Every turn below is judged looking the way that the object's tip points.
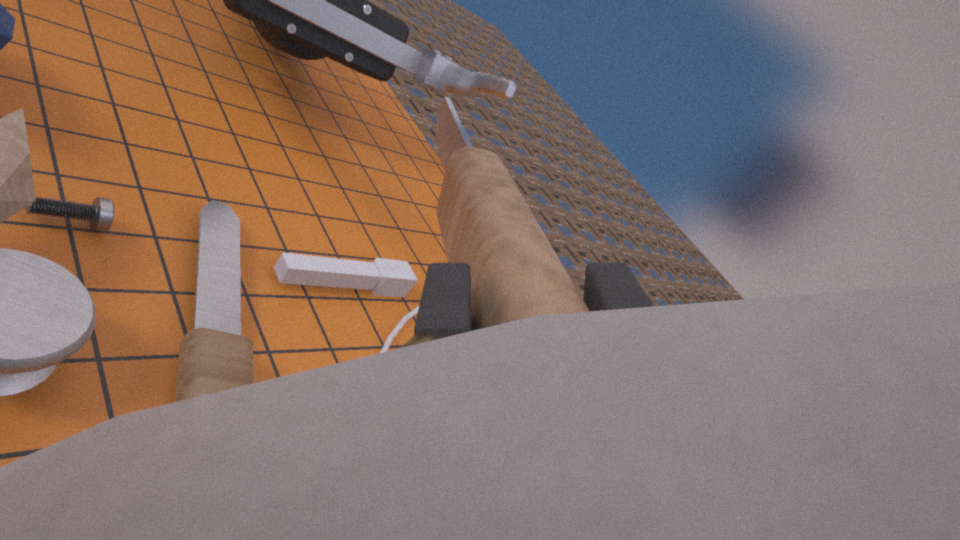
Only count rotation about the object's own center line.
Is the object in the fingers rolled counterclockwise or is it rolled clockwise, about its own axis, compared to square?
Clockwise
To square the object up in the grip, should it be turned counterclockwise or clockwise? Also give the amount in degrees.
Counterclockwise, 14°
